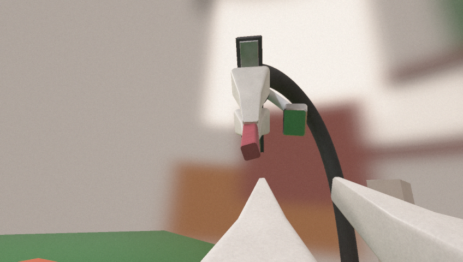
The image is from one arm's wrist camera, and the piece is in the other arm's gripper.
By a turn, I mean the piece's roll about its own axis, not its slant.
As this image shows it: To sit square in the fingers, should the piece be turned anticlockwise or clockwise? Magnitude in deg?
16° clockwise

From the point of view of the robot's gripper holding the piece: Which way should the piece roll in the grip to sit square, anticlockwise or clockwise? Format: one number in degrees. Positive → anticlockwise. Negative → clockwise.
16

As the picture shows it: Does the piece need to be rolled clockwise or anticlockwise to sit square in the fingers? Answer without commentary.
Clockwise

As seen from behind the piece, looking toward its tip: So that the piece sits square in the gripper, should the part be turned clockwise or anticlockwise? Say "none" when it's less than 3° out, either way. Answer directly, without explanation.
Anticlockwise
